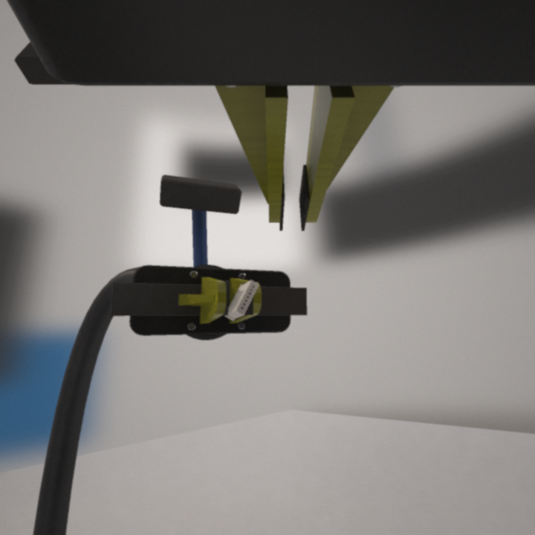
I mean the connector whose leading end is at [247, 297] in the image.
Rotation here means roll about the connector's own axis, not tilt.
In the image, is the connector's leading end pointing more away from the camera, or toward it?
Toward
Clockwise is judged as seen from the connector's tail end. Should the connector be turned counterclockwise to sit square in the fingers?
No
